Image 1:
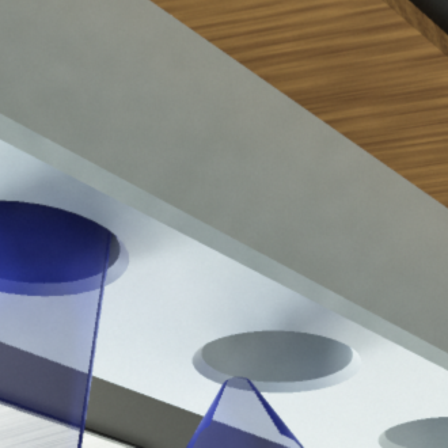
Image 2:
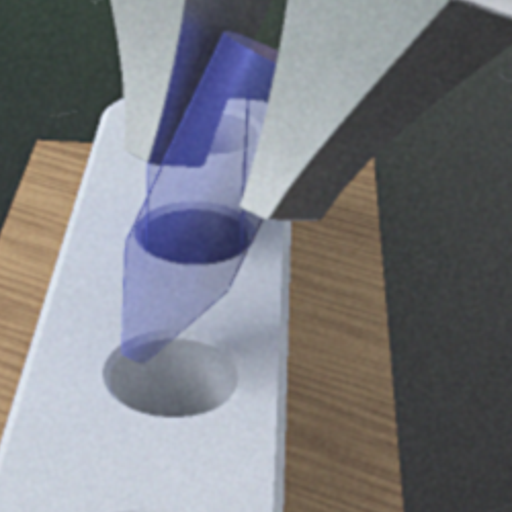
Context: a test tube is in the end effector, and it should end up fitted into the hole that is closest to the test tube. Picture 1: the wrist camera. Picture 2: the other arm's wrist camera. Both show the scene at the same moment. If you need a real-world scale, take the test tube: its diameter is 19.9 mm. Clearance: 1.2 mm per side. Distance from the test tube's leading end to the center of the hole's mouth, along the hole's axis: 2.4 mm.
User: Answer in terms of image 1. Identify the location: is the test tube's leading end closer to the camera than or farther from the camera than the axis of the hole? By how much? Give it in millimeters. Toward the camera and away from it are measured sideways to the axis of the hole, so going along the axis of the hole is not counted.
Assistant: 4.3 mm farther
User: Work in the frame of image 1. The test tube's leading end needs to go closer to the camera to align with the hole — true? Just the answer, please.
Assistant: Yes
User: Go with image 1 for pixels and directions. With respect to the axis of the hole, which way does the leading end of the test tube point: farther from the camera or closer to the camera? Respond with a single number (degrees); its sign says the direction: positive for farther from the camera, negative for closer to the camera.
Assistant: 28
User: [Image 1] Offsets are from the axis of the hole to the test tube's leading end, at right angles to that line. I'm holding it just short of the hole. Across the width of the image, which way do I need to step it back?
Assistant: To the right.
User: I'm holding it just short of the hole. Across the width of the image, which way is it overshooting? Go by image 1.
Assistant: To the left.
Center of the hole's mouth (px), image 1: (277, 363)
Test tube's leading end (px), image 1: (237, 389)
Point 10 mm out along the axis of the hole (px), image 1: (275, 434)
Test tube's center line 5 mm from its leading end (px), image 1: (239, 414)
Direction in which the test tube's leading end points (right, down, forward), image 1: [-0.12, -0.40, 0.91]
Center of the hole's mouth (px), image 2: (174, 371)
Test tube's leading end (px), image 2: (133, 355)
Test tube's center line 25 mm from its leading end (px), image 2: (195, 228)
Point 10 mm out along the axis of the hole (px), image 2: (175, 323)
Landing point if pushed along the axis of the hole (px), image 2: (133, 367)
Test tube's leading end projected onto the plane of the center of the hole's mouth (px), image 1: (238, 373)
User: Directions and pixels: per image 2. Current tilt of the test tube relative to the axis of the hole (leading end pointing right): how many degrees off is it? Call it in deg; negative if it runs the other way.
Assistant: -24
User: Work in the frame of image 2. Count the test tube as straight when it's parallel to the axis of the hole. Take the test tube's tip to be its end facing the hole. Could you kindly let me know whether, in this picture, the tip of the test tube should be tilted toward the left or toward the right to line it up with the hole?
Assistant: The tip should be tilted toward the right.
